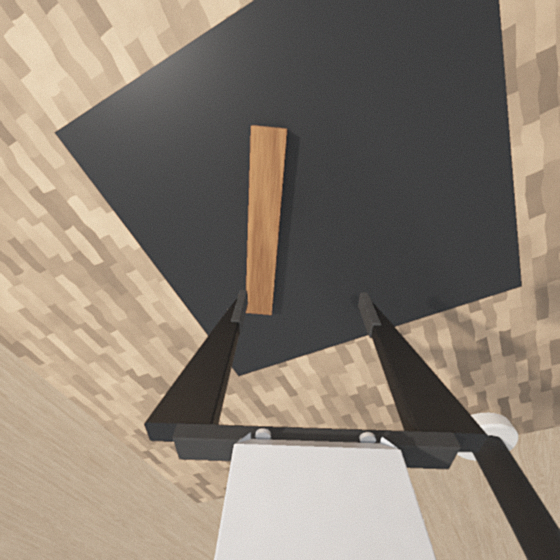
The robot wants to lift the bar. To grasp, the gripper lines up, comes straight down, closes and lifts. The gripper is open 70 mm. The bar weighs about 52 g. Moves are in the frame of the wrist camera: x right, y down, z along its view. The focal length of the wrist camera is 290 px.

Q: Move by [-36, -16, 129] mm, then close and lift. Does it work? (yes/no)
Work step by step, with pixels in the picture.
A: Open fingertips: [227, 275] and [292, 276]
Their height above the table: 9 mm
Way in: clear.
The fingers overlap it by 7 mm from their tips.
Width at the pads: 29 mm
Once gripped, the pads press on it about 5° from head-on.
Weight: about 52 g
Center of mass: [263, 233], 49 mm horizontally from the middle of where it's gripped
The pads can hold that.
Answer: yes

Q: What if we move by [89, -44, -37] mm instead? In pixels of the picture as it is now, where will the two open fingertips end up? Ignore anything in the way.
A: [415, 214] and [557, 216]

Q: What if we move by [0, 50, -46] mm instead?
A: [237, 407] and [385, 412]

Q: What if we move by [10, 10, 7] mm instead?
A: [264, 310] and [370, 313]

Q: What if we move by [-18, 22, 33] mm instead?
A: [229, 323] and [323, 325]
